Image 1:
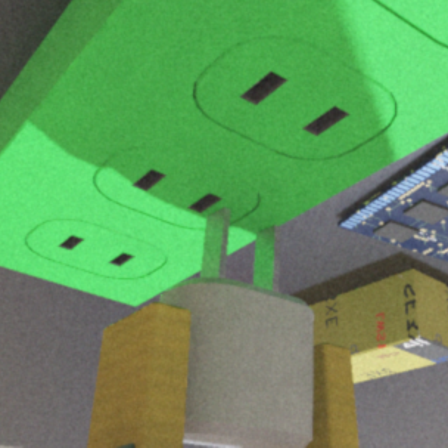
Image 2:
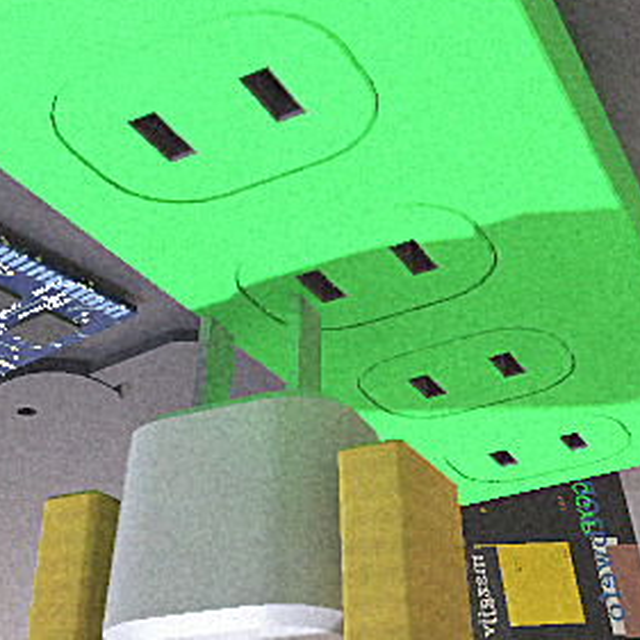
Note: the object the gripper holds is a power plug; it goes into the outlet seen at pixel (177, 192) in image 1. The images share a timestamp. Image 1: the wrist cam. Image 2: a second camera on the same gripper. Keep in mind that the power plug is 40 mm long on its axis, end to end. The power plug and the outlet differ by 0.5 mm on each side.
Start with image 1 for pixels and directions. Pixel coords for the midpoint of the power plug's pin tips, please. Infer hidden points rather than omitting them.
(244, 220)
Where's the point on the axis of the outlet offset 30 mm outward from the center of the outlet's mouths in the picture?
(151, 352)
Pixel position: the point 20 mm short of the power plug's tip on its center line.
(237, 321)
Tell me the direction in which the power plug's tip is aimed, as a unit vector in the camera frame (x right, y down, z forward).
[0.05, -0.83, 0.55]
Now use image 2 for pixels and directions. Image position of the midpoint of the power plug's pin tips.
(261, 314)
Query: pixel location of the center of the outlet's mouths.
(366, 272)
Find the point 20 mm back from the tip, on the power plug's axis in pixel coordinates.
(252, 467)
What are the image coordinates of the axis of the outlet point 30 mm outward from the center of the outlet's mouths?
(396, 522)
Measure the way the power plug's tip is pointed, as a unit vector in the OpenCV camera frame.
[0.02, -0.74, 0.67]
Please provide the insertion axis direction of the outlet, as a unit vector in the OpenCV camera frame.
[-0.06, -0.76, 0.64]
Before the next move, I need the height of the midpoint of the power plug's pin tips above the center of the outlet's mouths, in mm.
0.8
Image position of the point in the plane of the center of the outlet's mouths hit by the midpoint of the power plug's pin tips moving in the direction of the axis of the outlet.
(261, 309)
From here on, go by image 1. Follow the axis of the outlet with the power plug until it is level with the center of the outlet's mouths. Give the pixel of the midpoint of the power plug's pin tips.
(244, 216)
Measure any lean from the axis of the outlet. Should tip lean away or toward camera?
away
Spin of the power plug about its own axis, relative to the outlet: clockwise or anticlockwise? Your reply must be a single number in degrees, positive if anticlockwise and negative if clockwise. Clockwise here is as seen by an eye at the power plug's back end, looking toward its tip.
-2
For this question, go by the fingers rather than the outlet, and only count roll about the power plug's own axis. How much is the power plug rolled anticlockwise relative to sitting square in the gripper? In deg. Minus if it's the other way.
0
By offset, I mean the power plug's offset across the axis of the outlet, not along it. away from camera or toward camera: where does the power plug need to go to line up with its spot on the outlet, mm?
toward camera, 7.0 mm
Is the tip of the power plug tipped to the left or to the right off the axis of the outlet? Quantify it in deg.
1° left
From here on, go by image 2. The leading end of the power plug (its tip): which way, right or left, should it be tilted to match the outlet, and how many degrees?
Left, 5°
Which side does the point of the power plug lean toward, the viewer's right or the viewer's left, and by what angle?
The viewer's right, 5°
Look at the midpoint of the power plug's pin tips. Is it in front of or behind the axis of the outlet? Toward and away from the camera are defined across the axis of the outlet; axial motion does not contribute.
behind
